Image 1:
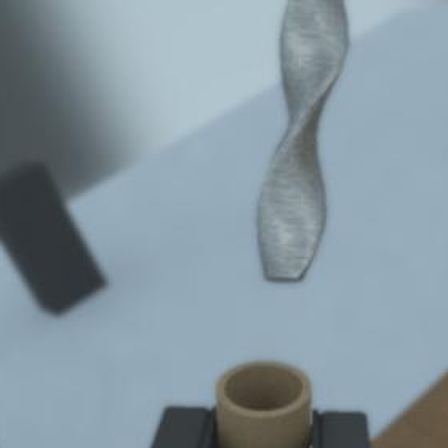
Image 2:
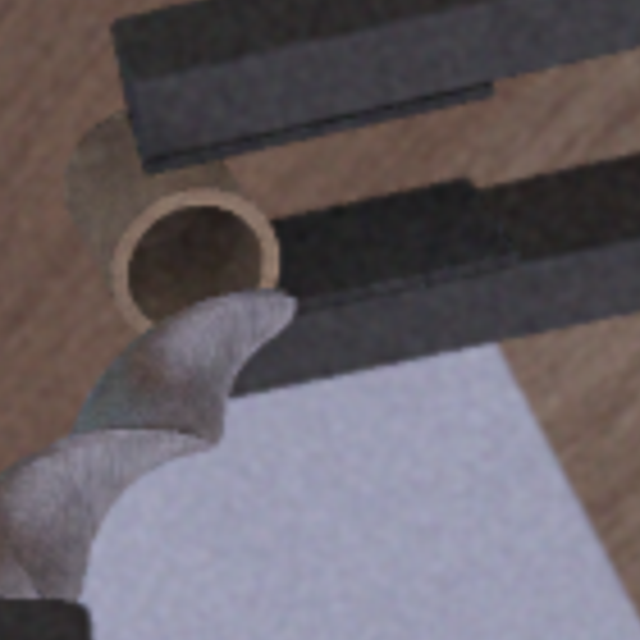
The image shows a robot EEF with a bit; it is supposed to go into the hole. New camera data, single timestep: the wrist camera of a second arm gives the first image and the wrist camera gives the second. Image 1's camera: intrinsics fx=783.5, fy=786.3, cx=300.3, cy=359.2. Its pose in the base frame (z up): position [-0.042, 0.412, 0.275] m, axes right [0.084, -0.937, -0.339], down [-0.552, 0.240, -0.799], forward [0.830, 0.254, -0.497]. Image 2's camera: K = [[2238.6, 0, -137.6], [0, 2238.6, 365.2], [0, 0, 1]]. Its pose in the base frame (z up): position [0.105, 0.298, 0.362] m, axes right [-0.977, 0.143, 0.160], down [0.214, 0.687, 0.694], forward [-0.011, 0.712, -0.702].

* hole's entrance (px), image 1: (263, 387)
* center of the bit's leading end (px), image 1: (283, 280)
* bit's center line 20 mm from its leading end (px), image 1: (299, 156)
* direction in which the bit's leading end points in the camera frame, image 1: [-0.13, 0.99, -0.02]
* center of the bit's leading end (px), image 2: (242, 322)
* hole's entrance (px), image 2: (195, 269)
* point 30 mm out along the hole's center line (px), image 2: (276, 398)
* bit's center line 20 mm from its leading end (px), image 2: (155, 413)
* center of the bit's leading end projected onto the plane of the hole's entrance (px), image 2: (188, 238)
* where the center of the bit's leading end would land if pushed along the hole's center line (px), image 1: (283, 387)
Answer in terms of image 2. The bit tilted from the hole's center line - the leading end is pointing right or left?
right
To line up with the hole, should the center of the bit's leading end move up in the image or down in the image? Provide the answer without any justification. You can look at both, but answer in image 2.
down
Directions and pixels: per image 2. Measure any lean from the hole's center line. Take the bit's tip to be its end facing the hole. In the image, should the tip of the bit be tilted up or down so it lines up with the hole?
down
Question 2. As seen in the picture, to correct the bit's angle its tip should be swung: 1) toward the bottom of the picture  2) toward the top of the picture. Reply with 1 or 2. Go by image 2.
1
